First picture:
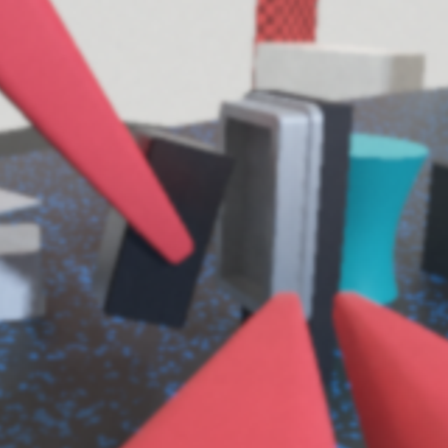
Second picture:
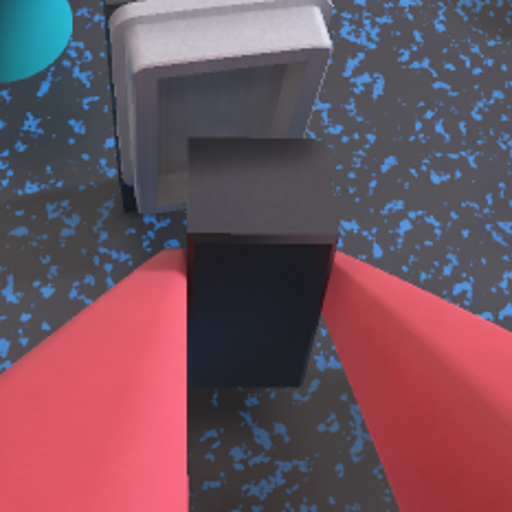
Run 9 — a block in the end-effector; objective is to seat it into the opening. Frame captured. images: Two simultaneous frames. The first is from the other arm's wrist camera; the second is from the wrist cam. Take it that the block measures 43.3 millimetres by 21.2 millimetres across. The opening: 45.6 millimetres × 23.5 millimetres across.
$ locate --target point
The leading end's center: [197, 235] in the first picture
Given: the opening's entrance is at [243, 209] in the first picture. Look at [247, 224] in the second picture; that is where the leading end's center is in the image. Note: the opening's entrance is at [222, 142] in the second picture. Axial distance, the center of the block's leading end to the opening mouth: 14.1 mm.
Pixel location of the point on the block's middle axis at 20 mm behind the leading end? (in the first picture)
[121, 216]
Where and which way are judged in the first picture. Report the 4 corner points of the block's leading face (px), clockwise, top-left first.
[211, 149], [234, 161], [184, 325], [165, 299]
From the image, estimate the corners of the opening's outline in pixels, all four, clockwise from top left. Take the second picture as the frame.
[156, 79], [308, 60], [270, 189], [156, 206]
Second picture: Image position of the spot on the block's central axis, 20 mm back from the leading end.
[253, 320]
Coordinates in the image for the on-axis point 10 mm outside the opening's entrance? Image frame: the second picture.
[234, 193]
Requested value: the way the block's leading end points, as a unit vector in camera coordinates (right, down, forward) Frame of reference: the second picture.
[-0.02, -0.77, 0.64]
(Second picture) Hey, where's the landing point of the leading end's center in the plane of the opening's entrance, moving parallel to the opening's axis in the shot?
[231, 153]
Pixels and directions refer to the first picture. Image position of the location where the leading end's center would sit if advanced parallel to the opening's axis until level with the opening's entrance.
[247, 228]
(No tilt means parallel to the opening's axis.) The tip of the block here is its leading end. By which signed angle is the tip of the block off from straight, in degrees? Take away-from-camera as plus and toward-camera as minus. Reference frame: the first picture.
-5°
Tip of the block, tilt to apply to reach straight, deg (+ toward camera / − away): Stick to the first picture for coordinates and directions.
-5°
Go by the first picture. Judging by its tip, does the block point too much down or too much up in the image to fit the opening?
down
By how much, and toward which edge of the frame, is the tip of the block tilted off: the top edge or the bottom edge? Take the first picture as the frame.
19° toward the bottom edge
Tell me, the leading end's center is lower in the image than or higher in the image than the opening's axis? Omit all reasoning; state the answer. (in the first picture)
lower
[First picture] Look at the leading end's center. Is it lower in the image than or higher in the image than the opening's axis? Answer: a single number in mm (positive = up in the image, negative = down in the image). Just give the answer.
-5
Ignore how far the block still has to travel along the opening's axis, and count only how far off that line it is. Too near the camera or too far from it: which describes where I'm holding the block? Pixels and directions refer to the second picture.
Too far from it.
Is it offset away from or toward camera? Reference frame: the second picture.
Away
